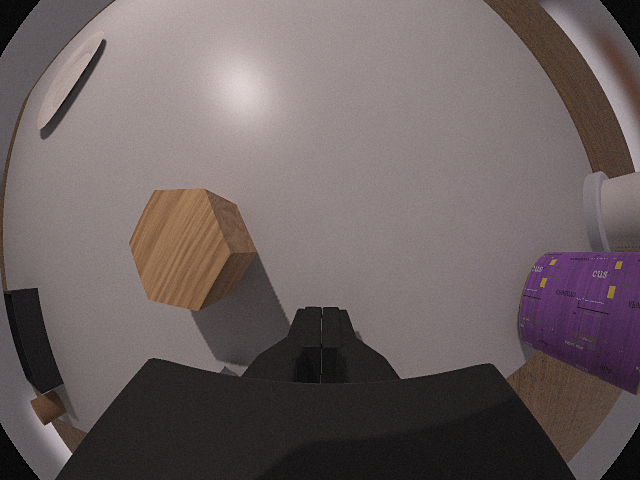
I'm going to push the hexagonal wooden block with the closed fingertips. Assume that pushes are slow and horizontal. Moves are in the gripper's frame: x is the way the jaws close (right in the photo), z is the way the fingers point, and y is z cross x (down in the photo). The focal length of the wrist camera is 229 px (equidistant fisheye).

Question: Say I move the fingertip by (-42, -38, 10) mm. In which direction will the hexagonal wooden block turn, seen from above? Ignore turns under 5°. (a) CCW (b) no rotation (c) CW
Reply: a

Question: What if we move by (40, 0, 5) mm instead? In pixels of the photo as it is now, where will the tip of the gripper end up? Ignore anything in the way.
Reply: (399, 318)
